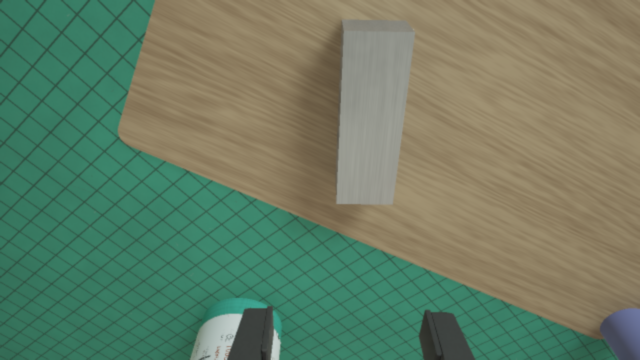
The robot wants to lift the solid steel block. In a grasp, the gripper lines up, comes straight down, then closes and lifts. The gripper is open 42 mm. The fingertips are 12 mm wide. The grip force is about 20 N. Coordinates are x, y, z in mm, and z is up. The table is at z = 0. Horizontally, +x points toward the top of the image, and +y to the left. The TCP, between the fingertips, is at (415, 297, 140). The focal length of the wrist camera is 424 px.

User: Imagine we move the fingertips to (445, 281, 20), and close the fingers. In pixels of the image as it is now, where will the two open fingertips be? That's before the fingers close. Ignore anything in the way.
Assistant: (328, 77) and (414, 79)

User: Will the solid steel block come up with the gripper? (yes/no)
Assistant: yes

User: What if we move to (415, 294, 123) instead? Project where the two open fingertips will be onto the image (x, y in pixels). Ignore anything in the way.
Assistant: (289, 275) and (421, 278)

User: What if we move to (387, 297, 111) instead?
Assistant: (285, 308) and (396, 311)

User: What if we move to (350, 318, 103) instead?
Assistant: (243, 351) and (339, 353)
